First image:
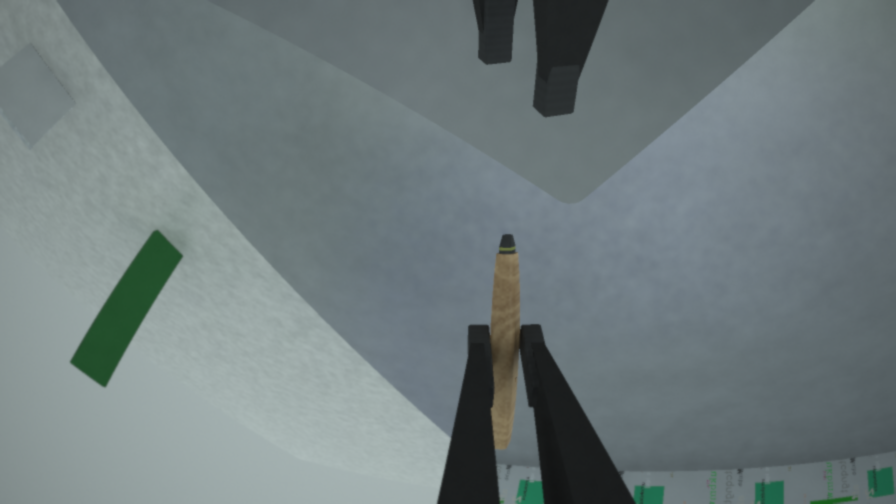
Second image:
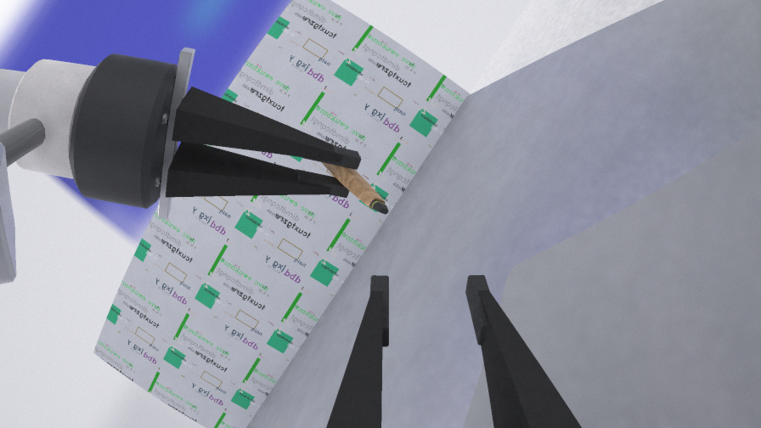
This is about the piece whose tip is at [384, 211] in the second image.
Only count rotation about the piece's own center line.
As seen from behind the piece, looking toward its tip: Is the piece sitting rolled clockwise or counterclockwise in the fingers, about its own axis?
counterclockwise
